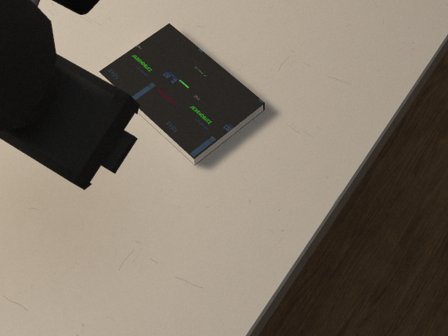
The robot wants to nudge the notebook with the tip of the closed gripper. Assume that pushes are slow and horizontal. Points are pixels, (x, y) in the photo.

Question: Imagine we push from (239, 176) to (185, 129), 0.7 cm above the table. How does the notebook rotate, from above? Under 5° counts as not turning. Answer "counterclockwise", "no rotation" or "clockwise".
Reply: clockwise
